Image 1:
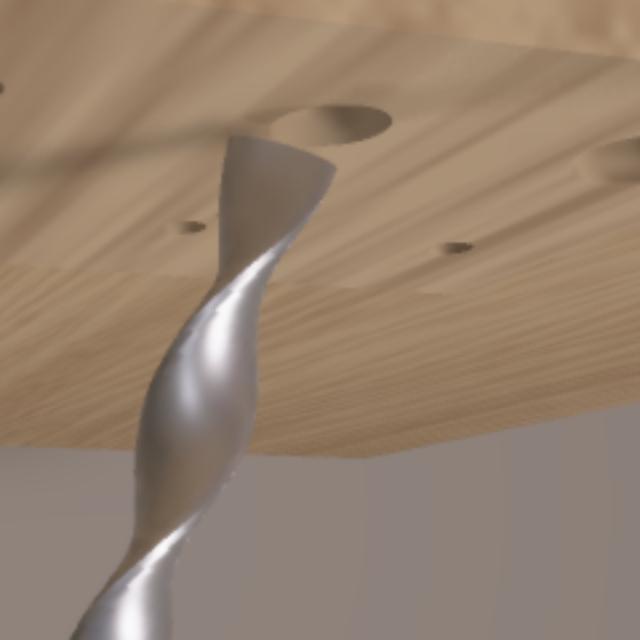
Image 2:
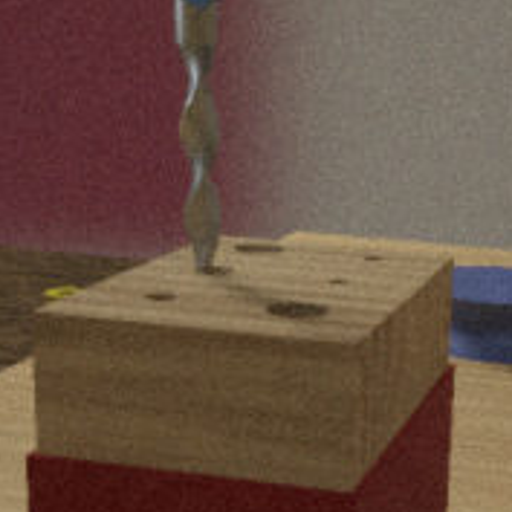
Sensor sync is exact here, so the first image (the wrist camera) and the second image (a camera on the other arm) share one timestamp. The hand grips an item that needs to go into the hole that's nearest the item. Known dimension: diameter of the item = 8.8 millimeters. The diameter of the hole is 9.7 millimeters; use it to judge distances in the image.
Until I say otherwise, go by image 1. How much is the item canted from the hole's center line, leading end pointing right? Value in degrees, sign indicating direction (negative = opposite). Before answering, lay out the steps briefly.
Leading end at (282, 153)
30 mm back along its center line: (166, 513)
If it were straight, that would be at (289, 532)
The difference has a component of 120.8 px left
At about 13.07 px/mm, that's 120.8 / 13.07 = 9.2 mm
Its rear end leans asin(9.2 / 30) = 18° that way, so its leading end points right
Answer: 18
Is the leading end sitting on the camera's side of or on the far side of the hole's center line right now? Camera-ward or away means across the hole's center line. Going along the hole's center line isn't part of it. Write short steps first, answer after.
Image 1: leading end at (282, 153), hole at (330, 126)
Image 2: leading end at (203, 261), hole at (215, 270)
Let g be the gap along the axis, d the offset away from image 1's camera, and s the offset to the right in image 1
s ≈ -3.7 mm
In image 1 it looks 1.8 mm out along the axis: 0.95 g + 0.33 d + 0.01 s = 1.8
In image 2 it looks -2.6 mm across the axis (right is positive): 0.99 d - 0.1 s = -2.6
Solving: g = 3.0 mm, d = -3.0 mm
Answer: camera's side
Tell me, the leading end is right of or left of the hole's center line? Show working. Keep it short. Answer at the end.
Leading end at (282, 153), hole at (330, 126)
Gap along the axis ≈ 2.9 mm
Pushed straight in, it lands at (282, 117)
Its miss has a component of 47.7 px left
Scale that way ≈ 12.85 px/mm
Offset = 47.7 / 12.85 = 3.7 mm
Answer: left
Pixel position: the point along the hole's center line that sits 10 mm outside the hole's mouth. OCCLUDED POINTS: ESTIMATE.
(332, 248)
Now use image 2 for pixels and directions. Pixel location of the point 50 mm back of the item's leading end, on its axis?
(197, 57)
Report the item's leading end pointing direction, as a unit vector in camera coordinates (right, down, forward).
[-0.08, 0.83, 0.54]
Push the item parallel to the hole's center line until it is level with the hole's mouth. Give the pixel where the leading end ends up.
(203, 273)
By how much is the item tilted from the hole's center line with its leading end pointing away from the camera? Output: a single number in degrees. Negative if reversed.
18
